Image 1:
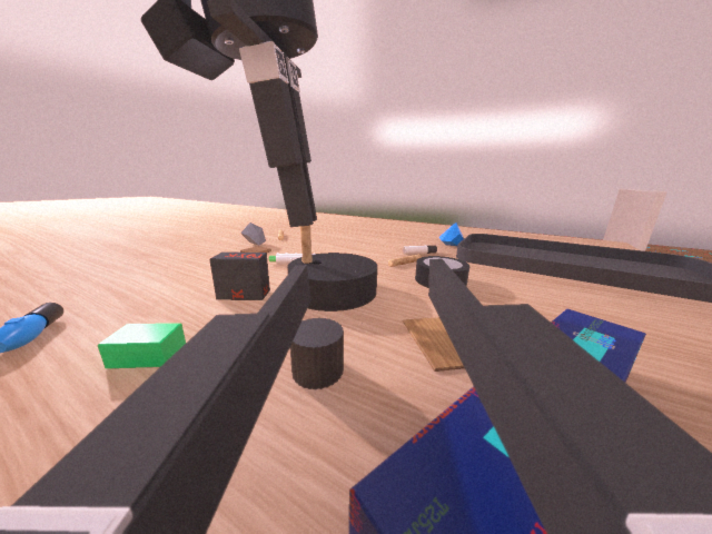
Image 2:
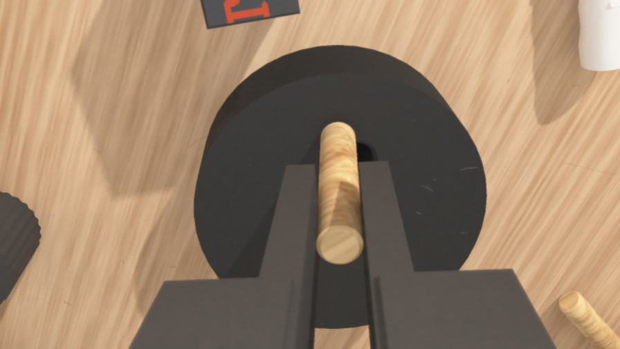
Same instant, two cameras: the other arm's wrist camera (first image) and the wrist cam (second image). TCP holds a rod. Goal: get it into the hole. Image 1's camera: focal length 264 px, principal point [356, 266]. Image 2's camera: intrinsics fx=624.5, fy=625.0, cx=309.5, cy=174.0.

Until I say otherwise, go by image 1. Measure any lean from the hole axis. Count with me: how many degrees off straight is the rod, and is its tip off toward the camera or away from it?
5 degrees, away from the camera.

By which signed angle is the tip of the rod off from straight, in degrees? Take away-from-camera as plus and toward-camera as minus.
+5°

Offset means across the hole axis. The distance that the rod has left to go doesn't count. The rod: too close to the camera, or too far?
Too close

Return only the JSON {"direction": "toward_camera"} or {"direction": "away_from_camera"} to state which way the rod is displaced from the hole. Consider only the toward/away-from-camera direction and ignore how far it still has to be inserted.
{"direction": "toward_camera"}

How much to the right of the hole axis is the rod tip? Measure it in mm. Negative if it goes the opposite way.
-7.9

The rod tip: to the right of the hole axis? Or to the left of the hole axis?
left
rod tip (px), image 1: [307, 262]
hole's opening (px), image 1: [316, 262]
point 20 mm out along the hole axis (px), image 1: [316, 239]
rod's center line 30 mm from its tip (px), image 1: [305, 226]
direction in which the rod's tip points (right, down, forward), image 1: [-0.03, 0.92, 0.40]
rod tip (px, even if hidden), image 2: [338, 136]
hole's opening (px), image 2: [356, 160]
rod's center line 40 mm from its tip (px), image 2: [339, 230]
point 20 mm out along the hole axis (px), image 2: [367, 200]
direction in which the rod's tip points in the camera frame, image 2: [0.03, -0.47, 0.88]
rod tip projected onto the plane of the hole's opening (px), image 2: [337, 134]
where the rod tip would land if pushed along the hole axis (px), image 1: [307, 263]

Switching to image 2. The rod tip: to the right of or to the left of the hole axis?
left
